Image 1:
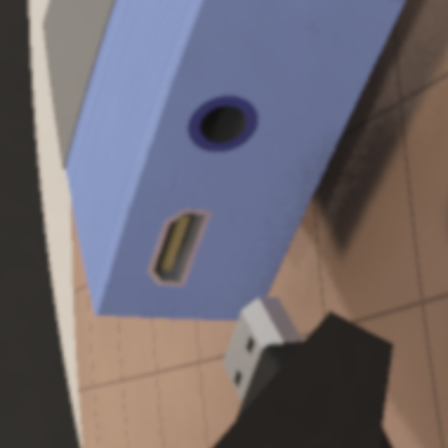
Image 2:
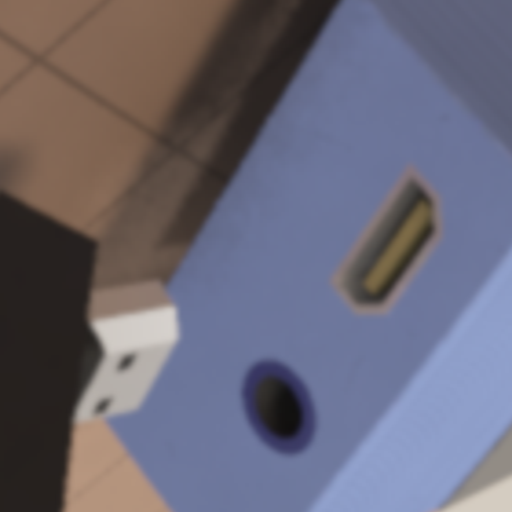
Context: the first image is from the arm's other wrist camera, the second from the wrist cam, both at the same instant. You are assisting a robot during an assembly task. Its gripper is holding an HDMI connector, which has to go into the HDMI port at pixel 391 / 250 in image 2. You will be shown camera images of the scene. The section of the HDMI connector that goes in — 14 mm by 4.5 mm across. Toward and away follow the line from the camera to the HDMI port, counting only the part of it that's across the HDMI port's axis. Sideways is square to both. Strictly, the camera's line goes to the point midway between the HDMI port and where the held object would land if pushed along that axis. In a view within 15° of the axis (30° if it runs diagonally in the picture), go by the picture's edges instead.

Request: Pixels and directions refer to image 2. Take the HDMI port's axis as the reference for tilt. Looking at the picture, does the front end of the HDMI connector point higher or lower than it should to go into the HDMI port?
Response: lower
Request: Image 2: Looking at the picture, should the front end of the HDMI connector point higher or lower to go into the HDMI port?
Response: higher
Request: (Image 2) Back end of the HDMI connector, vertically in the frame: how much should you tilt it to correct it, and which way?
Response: 3°, down
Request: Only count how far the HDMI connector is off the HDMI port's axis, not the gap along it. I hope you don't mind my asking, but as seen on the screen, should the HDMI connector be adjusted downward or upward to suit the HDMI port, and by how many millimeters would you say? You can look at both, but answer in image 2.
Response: Upward, 2.6 mm
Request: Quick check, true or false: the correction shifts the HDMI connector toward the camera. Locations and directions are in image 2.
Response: True
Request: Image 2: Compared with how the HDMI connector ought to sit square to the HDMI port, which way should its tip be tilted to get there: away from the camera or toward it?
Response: Away from the camera
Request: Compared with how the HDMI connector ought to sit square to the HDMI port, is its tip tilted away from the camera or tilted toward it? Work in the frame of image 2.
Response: Toward it
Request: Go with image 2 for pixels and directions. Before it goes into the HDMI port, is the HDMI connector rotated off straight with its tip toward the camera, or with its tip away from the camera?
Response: It's rotated with its tip toward the camera.
